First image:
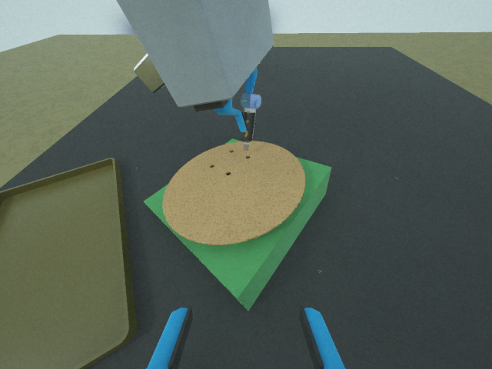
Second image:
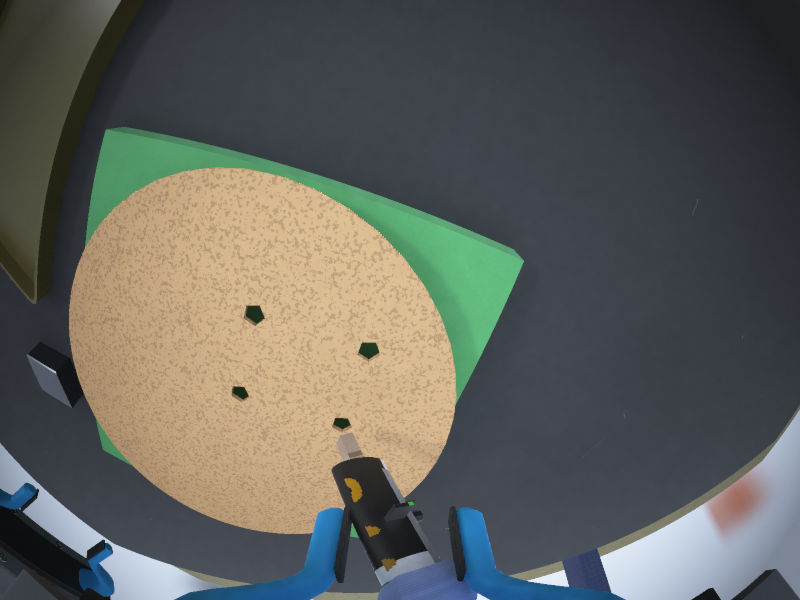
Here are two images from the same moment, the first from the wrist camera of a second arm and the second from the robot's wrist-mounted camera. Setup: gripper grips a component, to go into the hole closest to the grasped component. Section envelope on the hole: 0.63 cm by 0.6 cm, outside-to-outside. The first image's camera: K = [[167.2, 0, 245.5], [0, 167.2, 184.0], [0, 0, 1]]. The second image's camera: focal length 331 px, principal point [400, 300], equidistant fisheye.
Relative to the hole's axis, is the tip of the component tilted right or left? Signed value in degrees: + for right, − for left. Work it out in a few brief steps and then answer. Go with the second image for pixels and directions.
Tip at [346, 439]
30 mm back along its center line: [387, 527]
If it were straight, that would be at [342, 525]
The difference has a component of 46.5 px right
At about 4.42 px/mm, that's 46.5 / 4.42 = 10.5 mm
Its tail end leans asin(10.5 / 30) = 20° that way, so its tip points left
So: -20

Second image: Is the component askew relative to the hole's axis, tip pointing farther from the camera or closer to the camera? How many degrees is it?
7° closer

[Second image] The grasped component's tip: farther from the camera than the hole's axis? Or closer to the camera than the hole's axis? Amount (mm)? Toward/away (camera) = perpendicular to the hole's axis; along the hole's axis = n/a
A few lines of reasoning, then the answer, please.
The second image: tip at [346, 439], hole at [341, 424]
The first image: tip at [245, 149], hole at [247, 157]
Let g be the gap along the axis, d the offset away from the second image's camera, and s the offset to the right in the second image
s ≈ 1.5 mm
In the second image it looks 4.1 mm out along the axis: 0.64 g + 0.77 d - 0.01 s = 4.1
In the first image it looks 8.4 mm out along the axis: 0.83 g - 0.31 d + 0.46 s = 8.4
Solving: g = 8.6 mm, d = -1.8 mm
So: 1.8 mm closer
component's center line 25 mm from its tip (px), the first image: [248, 127]
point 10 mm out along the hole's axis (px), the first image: [246, 149]
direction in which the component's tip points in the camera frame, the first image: [-0.10, 0.87, 0.48]
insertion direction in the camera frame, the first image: [0.17, 0.71, 0.68]
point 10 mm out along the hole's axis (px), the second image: [340, 446]
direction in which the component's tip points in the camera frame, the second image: [-0.42, -0.43, 0.80]
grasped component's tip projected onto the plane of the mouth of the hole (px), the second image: [347, 420]
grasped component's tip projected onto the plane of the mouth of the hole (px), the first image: [247, 156]
